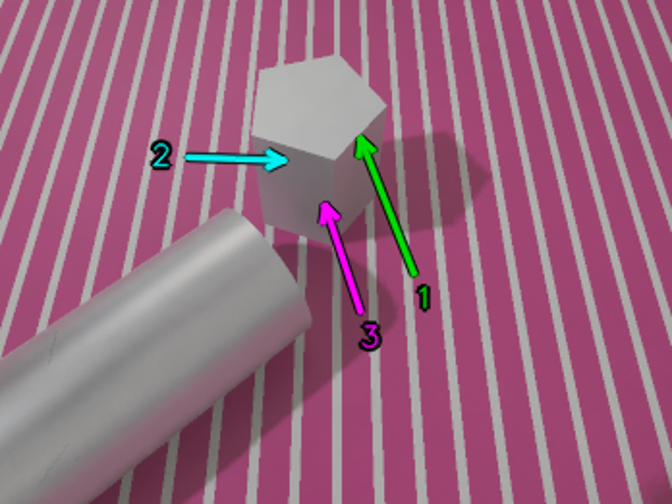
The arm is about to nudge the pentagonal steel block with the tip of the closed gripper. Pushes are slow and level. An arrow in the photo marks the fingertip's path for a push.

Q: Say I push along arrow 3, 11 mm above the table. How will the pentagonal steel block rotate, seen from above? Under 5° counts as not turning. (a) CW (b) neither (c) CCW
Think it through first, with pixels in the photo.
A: The push goes from (360, 311) to (325, 205).
In the photo, it goes mostly up.
The center of mass is at (314, 153). Projected to the push's height, it's at (314, 174).
The push's line passes through the center of mass.
Pushing up, through the center of mass, slides it with almost no turn.
Answer: b
